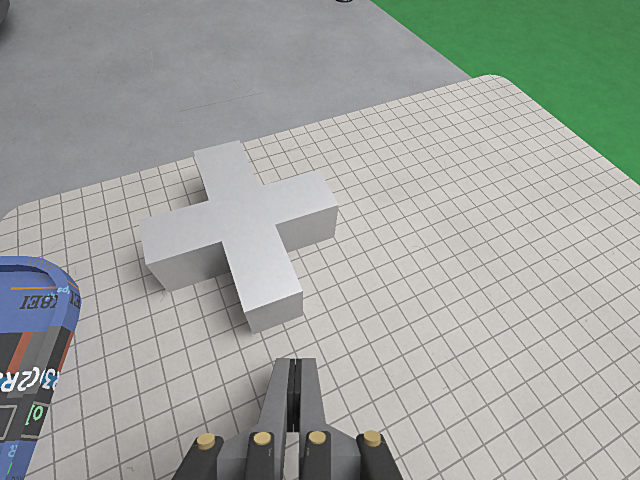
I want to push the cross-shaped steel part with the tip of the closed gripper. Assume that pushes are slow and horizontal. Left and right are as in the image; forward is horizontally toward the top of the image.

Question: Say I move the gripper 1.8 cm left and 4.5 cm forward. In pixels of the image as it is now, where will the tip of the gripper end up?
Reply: (263, 280)

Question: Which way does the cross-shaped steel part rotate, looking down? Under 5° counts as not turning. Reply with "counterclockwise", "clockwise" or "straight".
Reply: straight
